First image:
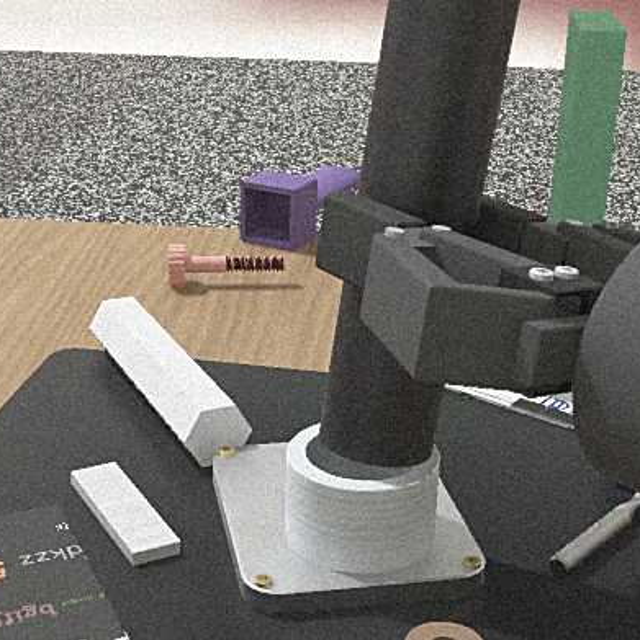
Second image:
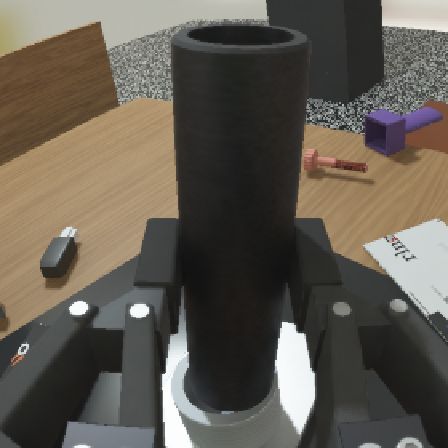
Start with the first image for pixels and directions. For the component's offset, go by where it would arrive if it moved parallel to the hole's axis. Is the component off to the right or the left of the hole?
It's off to the right.
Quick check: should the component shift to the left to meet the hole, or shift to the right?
It should shift to the left.
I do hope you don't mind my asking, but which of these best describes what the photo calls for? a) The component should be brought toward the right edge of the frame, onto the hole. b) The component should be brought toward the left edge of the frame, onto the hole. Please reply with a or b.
b
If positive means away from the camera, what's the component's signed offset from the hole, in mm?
+1 mm
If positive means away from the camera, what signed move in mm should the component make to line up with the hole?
-1 mm
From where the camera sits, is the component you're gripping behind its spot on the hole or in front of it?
Behind
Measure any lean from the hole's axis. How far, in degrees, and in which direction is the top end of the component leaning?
7° to the right
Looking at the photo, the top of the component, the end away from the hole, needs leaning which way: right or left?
left
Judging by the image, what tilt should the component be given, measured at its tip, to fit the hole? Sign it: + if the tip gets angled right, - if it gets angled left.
7°
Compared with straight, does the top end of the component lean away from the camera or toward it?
away
